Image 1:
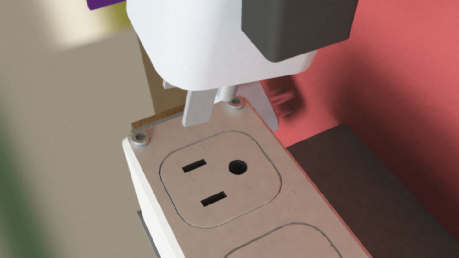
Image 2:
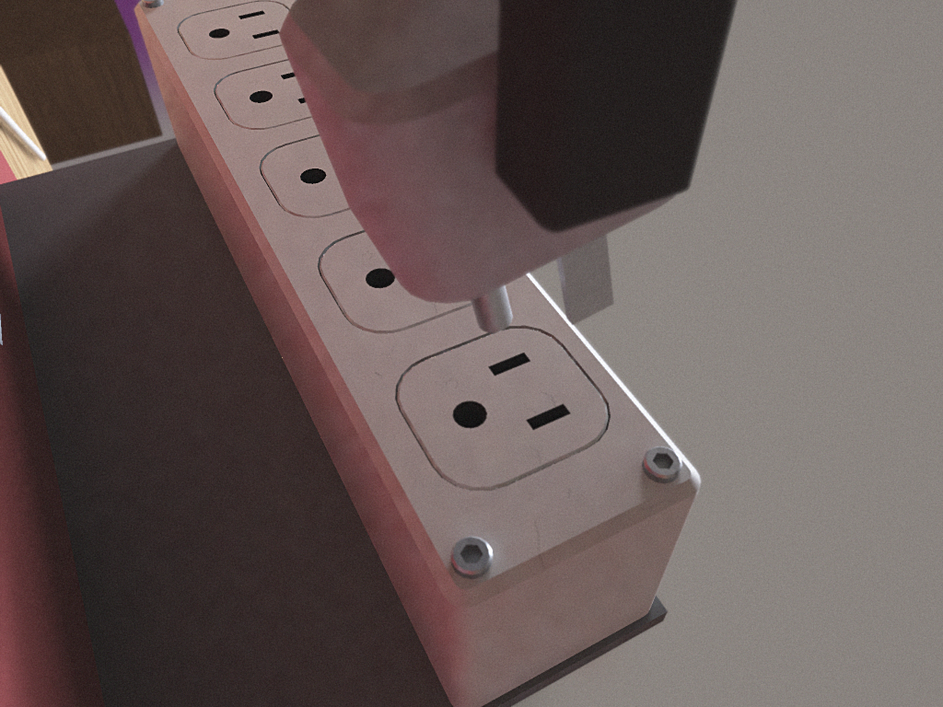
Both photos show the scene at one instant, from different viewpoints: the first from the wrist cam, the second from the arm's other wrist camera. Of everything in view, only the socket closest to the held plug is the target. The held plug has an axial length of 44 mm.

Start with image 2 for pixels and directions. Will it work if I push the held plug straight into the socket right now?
No. Tilt the held plug's rear end 12° right, pivoting on its tip. Move the held plug 4 mm left and 3 mm away from the camera. Then guide it straight in.
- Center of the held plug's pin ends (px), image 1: [204, 100]
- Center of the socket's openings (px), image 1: [219, 174]
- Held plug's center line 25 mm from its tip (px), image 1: [224, 14]
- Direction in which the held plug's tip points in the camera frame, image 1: [-0.21, 0.65, 0.73]
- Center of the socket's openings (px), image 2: [501, 401]
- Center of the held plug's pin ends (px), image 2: [533, 302]
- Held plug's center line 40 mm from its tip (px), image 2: [473, 20]
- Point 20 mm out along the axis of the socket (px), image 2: [505, 316]
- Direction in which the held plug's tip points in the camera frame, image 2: [0.21, 0.65, 0.73]
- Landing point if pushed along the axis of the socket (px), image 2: [523, 418]
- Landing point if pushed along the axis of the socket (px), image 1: [208, 164]
